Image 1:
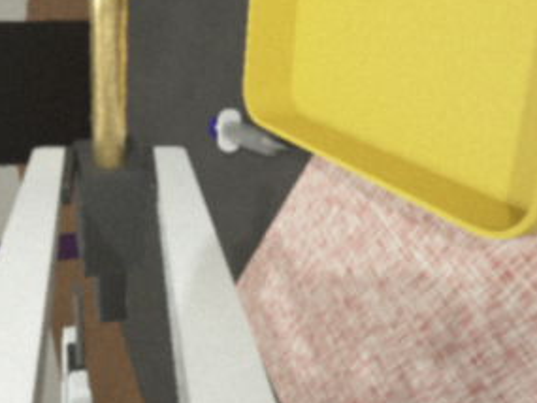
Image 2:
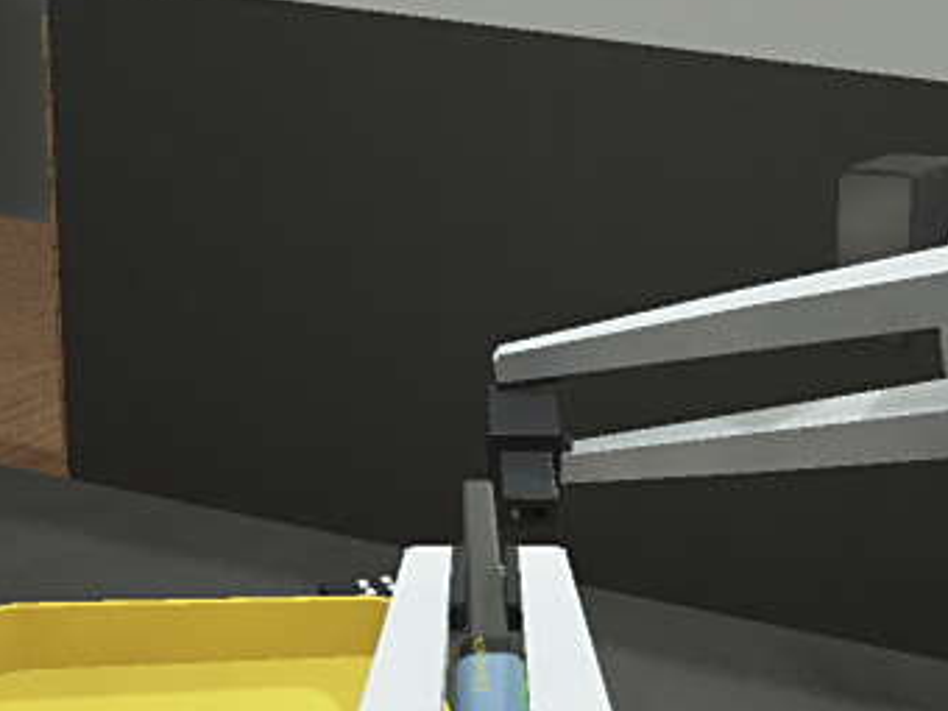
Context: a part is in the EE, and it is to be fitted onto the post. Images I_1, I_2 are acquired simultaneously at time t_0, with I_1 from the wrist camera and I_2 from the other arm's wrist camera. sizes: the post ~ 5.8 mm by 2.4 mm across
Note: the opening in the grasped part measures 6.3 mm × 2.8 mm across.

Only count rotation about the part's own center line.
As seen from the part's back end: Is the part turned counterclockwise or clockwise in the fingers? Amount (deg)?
10° counterclockwise
